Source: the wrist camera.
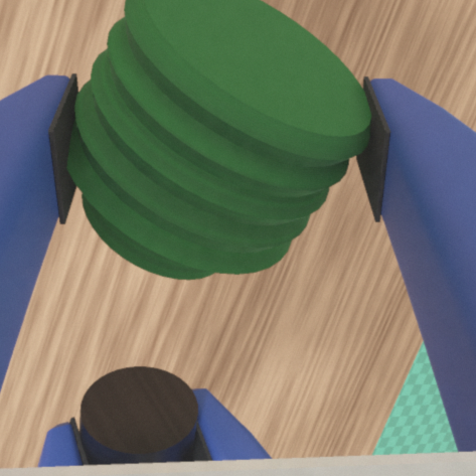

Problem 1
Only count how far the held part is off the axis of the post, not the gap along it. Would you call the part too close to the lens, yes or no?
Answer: No

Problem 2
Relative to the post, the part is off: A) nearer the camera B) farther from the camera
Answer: B

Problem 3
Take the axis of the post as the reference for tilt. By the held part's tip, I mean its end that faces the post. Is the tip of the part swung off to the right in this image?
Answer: No.

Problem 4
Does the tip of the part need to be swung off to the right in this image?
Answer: Yes.

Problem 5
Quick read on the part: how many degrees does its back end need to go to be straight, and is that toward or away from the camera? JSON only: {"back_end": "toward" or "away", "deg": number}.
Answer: {"back_end": "away", "deg": 5}

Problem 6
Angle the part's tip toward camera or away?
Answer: toward

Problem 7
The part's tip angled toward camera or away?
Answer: away
